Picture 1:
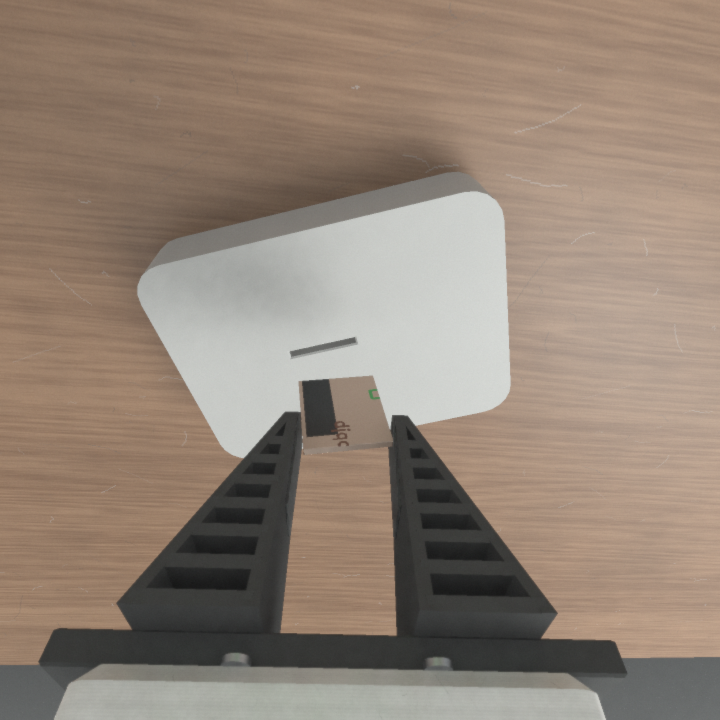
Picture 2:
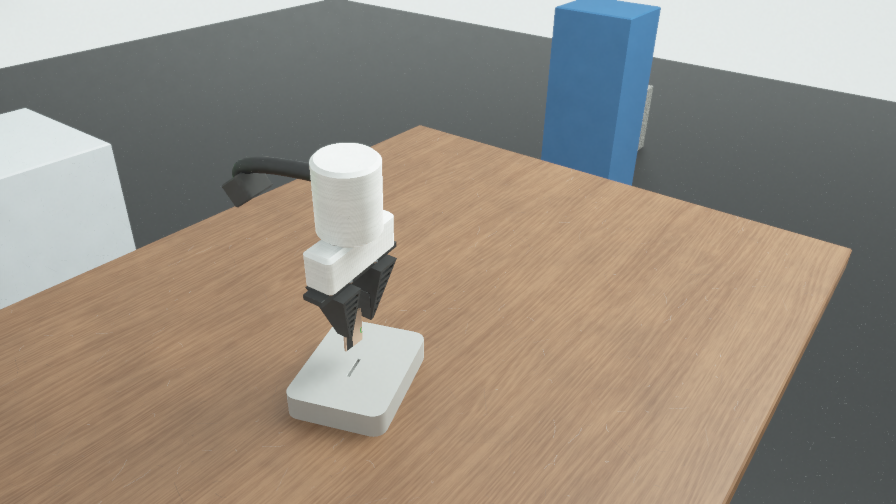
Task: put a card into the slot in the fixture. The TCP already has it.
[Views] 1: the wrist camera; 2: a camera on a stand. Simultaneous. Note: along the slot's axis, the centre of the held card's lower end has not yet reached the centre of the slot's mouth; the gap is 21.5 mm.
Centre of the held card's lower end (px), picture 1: (336, 380)
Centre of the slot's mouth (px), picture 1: (322, 347)
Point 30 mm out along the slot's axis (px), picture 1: (322, 402)
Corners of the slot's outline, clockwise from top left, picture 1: (289, 352), (354, 337), (356, 343), (291, 357)
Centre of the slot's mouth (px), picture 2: (353, 367)
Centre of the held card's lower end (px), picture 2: (353, 345)
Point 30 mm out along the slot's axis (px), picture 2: (351, 340)
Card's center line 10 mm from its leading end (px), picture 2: (353, 335)
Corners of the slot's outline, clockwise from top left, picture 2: (357, 358), (360, 359), (349, 376), (346, 375)
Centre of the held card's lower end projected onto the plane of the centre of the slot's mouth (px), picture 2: (354, 364)
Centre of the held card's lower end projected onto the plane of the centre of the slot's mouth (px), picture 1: (334, 343)
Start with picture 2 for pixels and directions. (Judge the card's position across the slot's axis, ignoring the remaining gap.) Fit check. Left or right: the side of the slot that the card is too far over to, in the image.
Right
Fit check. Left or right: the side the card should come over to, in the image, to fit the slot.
Left
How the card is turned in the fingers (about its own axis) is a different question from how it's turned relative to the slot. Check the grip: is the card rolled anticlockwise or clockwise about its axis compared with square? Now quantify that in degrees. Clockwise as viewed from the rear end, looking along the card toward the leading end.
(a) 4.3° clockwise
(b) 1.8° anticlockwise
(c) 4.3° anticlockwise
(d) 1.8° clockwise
b
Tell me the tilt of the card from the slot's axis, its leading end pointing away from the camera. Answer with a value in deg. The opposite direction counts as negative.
-6.1
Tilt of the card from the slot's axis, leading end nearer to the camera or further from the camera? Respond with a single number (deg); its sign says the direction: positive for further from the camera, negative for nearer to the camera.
-6.1
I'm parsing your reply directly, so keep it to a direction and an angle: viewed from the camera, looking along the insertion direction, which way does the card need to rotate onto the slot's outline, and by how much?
counterclockwise 13.5°
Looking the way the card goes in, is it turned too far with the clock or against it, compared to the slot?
With it
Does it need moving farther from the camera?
No.
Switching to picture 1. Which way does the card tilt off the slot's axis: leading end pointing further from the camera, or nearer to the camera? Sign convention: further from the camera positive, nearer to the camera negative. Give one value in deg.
3.7
